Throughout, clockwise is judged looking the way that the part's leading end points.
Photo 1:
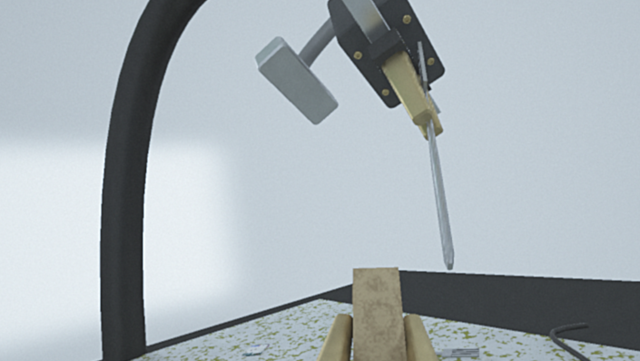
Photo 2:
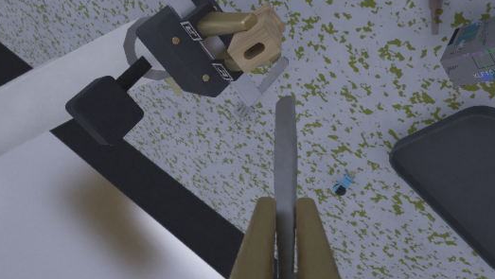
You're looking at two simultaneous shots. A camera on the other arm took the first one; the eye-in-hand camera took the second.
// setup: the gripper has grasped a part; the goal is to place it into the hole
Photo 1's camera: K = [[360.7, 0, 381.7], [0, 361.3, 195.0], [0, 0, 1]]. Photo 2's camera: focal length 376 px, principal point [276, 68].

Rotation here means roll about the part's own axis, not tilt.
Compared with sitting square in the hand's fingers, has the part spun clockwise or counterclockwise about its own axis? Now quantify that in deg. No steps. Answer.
26 degrees counterclockwise
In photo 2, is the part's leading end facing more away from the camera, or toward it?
away
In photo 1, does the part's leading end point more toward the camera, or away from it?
toward
